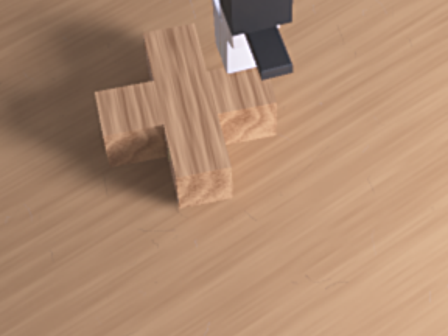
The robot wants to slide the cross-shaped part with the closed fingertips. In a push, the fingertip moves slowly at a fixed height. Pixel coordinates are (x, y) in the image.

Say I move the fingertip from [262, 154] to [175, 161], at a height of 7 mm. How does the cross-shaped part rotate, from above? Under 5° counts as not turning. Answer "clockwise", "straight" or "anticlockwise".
clockwise
